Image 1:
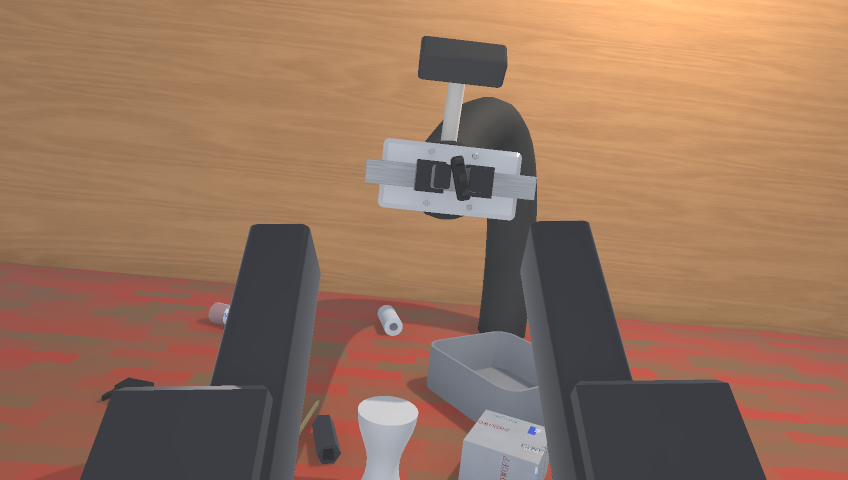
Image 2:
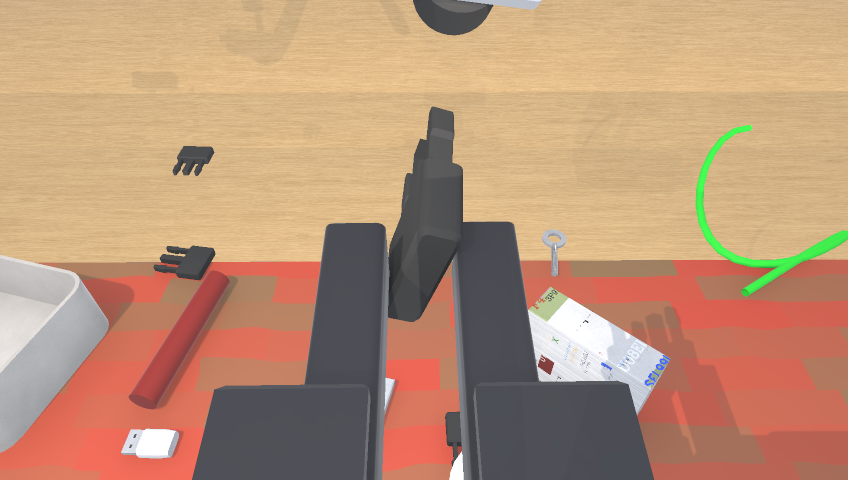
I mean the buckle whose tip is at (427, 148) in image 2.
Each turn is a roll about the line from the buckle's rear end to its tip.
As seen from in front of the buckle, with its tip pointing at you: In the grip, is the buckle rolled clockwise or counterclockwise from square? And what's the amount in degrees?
Counterclockwise, 17°
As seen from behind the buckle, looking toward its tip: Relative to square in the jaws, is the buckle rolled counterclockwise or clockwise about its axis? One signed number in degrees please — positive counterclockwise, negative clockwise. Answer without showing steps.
-17
